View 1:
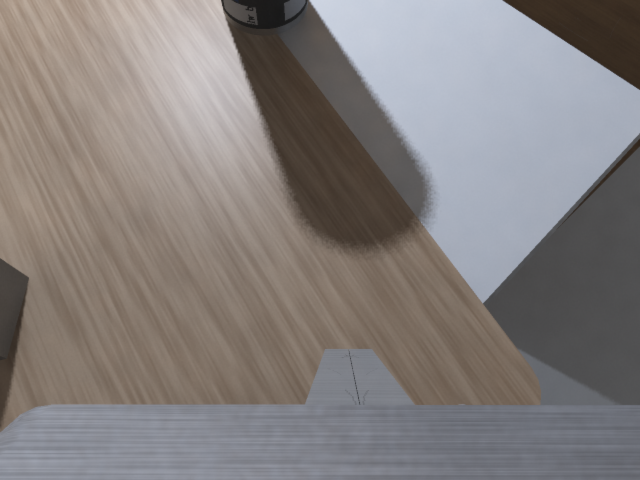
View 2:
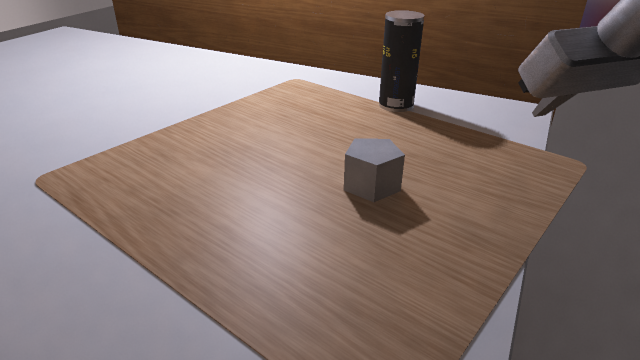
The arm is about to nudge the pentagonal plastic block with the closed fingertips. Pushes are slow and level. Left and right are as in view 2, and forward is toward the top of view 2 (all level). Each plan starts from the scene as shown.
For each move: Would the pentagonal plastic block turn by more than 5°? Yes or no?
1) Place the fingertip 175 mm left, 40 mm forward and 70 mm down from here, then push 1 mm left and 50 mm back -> No
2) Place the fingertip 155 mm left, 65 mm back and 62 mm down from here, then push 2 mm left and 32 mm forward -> Yes
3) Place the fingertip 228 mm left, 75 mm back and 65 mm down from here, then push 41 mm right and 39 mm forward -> No
